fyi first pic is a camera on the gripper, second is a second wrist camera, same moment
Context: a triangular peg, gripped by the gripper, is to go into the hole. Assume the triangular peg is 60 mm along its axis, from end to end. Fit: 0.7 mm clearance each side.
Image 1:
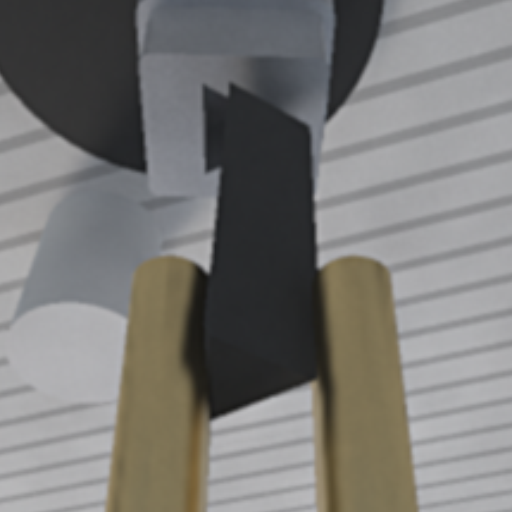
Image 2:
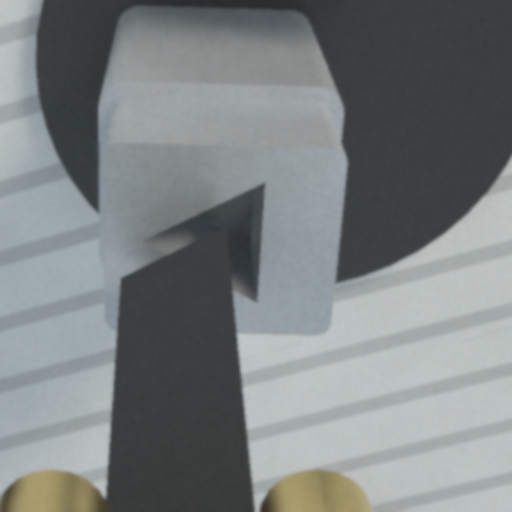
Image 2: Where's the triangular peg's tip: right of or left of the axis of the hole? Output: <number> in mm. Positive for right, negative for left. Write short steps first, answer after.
Tip at (190, 274), hole at (221, 243)
Gap along the axis ≈ 2.6 mm
Pushed straight in, it lands at (190, 264)
Its miss has a component of 32.2 px left
Scale that way ≈ 7.73 px/mm
Offset = 32.2 / 7.73 = 4.2 mm
Answer: -4.2

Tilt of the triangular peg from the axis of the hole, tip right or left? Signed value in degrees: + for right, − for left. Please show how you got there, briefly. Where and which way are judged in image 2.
Tip at (190, 274)
30 mm back along its center line: (196, 451)
If it were straight, that would be at (190, 433)
The difference has a component of 5.6 px right
At about 10.06 px/mm, that's 5.6 / 10.06 = 0.6 mm
Its rear end leans asin(0.6 / 30) = 1° that way, so its tip points left
Answer: -1

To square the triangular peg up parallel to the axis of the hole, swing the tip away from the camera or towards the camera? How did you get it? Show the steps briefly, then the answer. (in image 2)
If it were straight, the triangular peg would be seen about 31° from end-on
It's seen about 36° from end-on
Its rear end leans 36 - 31 = 5° away from the camera, so its tip points towards the camera
Answer: away

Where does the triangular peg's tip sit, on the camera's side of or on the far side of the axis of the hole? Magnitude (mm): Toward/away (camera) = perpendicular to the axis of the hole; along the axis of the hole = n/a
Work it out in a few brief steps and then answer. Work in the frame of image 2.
Image 2: tip at (190, 274), hole at (221, 243)
Image 1: tip at (257, 124), hole at (233, 131)
Let g be the gap along the axis, d the offset away from image 2's camera, and s the offset to the right in image 2
s ≈ -4.2 mm
In image 2 it looks 3.7 mm out along the axis: 0.49 g + 0.87 d + 0.03 s = 3.7
In image 1 it looks -1.4 mm out along the axis: 0.54 g - 0.84 d + 0.08 s = -1.4
Solving: g = 2.6 mm, d = 2.9 mm
Answer: far side, 2.9 mm

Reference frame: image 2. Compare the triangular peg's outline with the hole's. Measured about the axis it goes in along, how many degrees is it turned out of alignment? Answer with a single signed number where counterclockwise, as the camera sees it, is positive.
+2 degrees

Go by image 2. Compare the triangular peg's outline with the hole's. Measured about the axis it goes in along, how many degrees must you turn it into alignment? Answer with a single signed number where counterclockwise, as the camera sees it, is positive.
-2 degrees
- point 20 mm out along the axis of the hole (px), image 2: (227, 333)
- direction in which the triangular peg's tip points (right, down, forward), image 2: [-0.02, -0.45, 0.89]
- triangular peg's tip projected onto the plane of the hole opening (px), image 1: (257, 115)

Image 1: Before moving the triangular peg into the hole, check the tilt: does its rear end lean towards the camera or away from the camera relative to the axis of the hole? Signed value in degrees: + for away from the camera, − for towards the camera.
-4

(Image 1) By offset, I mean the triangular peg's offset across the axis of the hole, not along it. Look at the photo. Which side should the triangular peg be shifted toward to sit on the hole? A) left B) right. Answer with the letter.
A

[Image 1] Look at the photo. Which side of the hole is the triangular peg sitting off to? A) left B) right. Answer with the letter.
B
